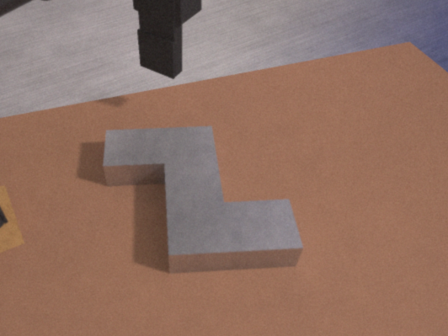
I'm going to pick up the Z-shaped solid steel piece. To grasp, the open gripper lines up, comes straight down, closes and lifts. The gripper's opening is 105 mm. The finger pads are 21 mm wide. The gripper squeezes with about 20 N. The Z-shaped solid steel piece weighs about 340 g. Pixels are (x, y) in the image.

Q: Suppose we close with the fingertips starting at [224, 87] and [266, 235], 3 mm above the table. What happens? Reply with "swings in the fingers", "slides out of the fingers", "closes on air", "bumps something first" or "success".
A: bumps something first
